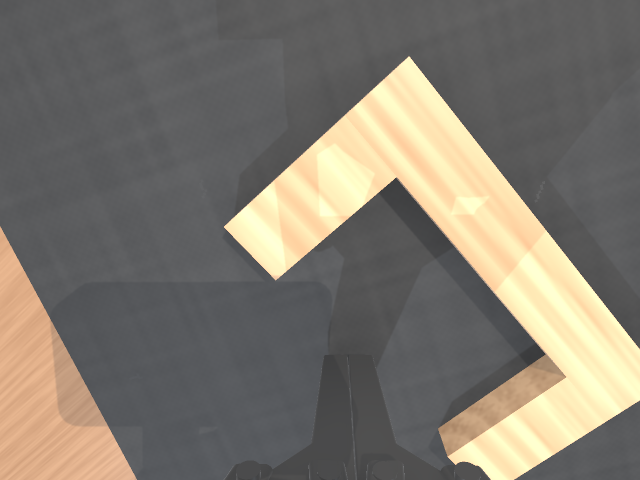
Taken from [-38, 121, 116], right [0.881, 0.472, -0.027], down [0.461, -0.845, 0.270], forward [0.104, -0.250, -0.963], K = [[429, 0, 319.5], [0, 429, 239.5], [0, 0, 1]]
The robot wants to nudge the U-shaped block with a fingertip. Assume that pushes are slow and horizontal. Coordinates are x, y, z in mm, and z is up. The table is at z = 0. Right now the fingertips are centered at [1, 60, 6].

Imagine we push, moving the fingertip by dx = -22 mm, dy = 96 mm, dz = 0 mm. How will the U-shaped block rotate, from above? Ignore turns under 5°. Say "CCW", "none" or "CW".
CW

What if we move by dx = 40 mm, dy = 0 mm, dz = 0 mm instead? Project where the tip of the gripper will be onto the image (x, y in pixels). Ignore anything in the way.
[462, 431]

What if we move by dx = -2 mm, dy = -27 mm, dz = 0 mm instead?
[300, 439]

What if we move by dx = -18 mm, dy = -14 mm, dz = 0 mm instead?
[271, 386]
